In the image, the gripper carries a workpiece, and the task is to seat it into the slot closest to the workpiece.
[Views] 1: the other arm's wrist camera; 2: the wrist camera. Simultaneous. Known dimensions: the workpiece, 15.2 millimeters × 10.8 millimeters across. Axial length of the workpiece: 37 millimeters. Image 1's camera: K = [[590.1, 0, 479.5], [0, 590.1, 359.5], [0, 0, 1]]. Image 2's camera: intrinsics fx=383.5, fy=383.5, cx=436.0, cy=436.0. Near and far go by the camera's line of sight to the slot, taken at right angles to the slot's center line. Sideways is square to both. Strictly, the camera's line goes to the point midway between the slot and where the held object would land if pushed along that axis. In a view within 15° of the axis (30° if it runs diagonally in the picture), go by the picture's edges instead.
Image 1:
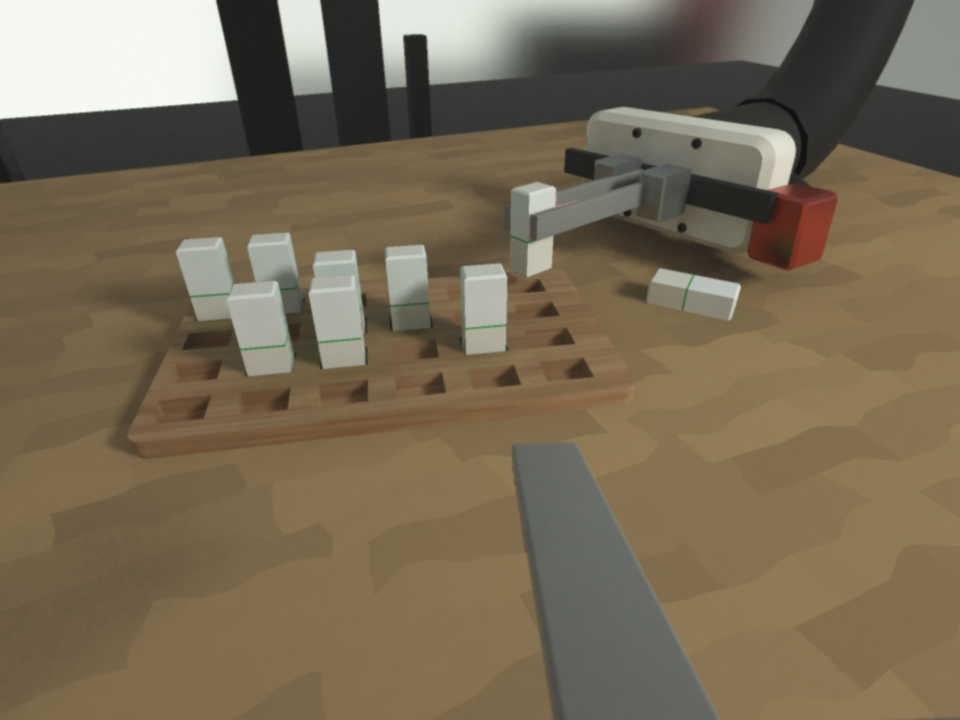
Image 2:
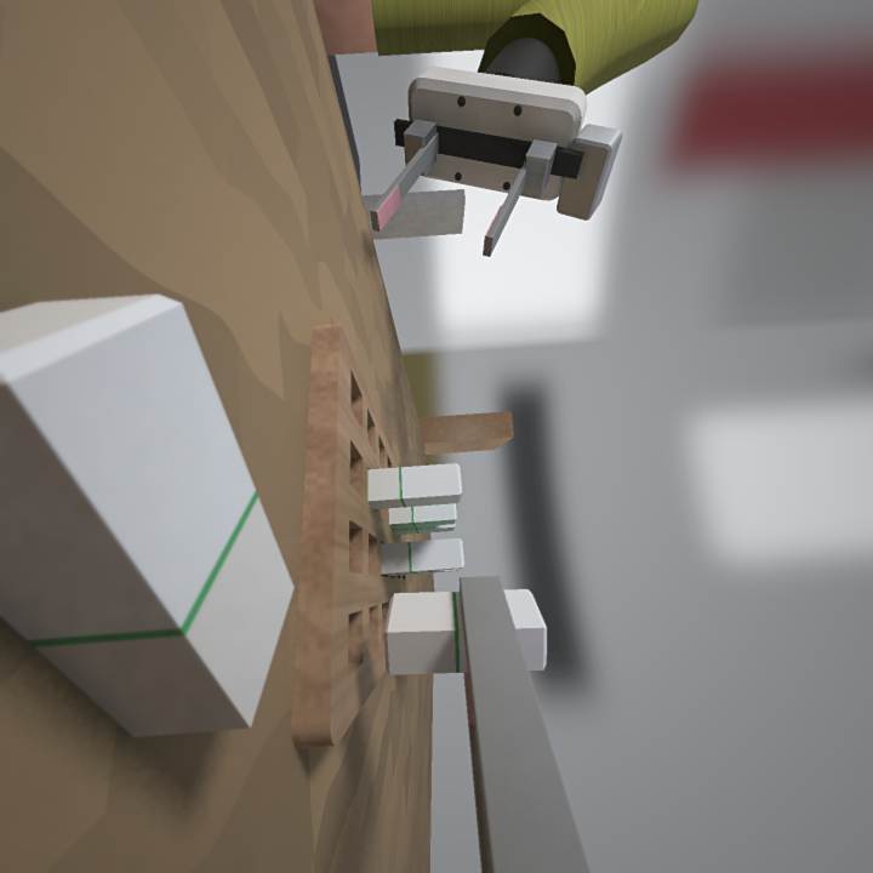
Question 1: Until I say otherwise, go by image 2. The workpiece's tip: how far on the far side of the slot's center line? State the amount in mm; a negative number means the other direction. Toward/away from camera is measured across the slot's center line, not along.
-2.3

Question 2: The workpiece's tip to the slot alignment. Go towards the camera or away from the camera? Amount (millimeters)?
Away, 2.3 mm

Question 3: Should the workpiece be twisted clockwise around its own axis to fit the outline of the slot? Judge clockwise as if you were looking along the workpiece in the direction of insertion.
Yes

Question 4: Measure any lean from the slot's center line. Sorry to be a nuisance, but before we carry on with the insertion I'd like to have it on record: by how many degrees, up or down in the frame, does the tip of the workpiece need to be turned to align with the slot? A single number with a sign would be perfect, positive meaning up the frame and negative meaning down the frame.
-2.4°
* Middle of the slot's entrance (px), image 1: x=524, y=286
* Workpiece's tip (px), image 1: x=530, y=270
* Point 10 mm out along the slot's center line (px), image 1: x=525, y=266
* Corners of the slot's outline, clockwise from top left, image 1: x=503, y=281, x=539, y=278, x=546, y=291, x=508, y=294
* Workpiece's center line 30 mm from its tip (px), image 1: x=533, y=203
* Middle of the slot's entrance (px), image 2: x=356, y=639
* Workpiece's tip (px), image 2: x=388, y=631
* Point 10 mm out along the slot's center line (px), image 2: x=396, y=636
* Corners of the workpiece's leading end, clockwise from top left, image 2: x=390, y=598, x=392, y=629, x=385, y=668, x=383, y=633
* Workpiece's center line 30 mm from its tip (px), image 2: x=511, y=627
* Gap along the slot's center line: 8.4 mm
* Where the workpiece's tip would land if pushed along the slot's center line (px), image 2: x=354, y=634
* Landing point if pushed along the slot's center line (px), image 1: x=529, y=287

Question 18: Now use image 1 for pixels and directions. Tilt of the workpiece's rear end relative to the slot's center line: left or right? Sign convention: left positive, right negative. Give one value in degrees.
0.6
